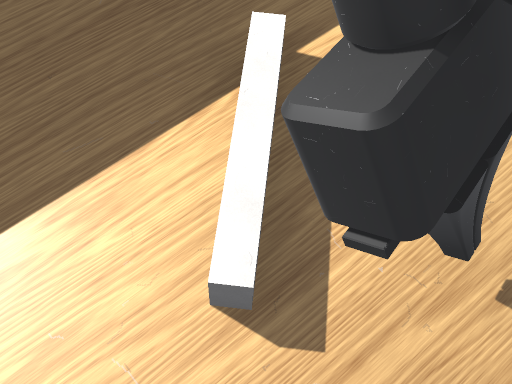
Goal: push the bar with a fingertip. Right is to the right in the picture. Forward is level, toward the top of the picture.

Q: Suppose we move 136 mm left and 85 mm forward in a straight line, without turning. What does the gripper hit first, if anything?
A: The bar
